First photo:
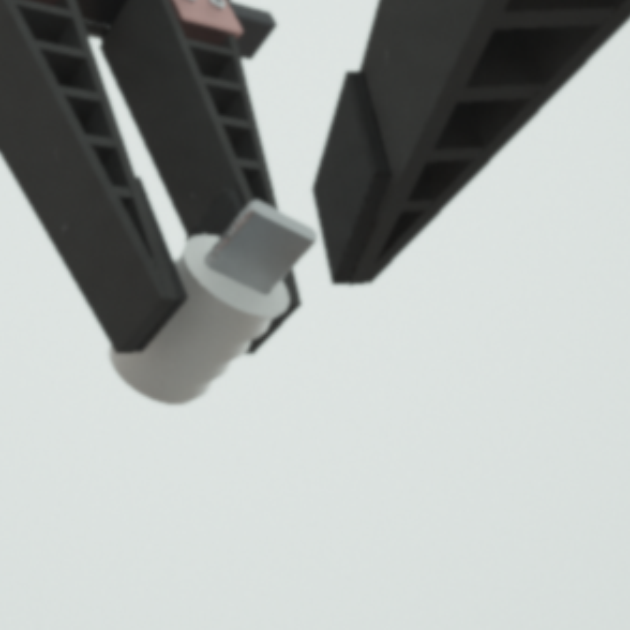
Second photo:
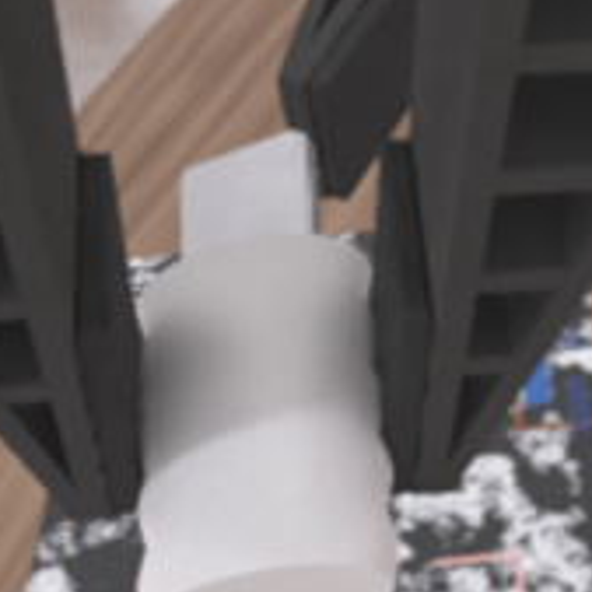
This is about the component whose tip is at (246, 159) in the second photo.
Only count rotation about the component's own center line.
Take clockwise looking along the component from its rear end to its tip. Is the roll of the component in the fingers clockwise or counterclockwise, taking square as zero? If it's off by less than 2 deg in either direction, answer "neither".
counterclockwise
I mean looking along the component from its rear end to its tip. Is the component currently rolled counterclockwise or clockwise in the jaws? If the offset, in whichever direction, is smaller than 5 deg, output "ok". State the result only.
counterclockwise
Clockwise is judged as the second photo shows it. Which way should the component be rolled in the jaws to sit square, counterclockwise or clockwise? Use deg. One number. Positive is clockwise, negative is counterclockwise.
27
